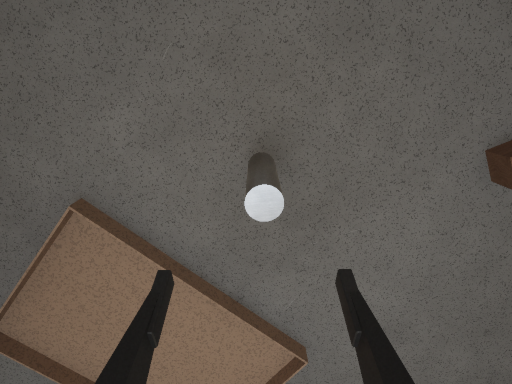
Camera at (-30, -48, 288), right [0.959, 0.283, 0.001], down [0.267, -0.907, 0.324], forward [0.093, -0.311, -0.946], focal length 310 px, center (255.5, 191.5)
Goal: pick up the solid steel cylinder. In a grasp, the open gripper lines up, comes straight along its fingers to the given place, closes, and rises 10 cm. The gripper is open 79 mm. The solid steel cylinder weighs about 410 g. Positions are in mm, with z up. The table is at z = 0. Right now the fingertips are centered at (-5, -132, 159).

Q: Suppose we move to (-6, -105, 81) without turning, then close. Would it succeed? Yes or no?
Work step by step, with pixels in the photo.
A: Open fingertips: (208, 179) and (322, 178)
Their height above the table: 81 mm
Way in: clear.
The fingers overlap it by 21 mm from their tips.
Width at the pads: 25 mm
Once gripped, the pads press on it head-on.
Weight: about 410 g
Center of mass: (262, 180)
The pads can hold that.
Answer: Yes

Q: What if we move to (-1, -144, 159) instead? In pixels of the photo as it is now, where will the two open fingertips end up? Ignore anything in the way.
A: (177, 298) and (336, 298)

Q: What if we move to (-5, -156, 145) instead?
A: (170, 298) and (313, 297)

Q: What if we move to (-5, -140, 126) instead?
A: (184, 255) and (317, 254)

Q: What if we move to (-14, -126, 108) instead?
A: (182, 219) and (307, 218)

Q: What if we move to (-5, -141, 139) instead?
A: (179, 269) and (320, 268)

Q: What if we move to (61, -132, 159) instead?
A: (301, 308) and (458, 307)

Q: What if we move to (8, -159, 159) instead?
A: (187, 326) and (340, 325)
